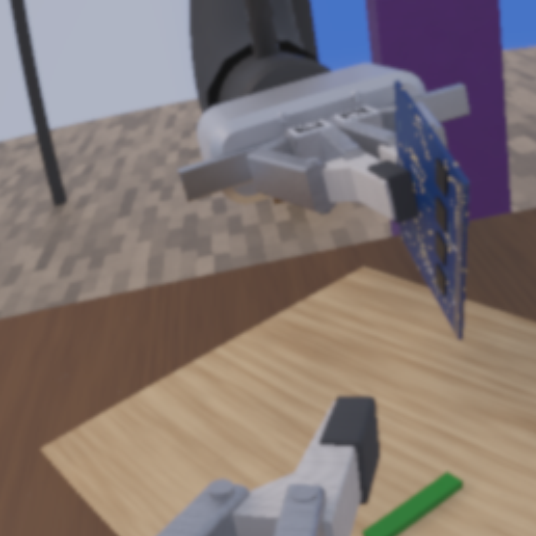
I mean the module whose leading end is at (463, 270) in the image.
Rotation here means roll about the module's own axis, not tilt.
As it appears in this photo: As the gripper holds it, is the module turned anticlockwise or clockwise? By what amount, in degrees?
0 deg
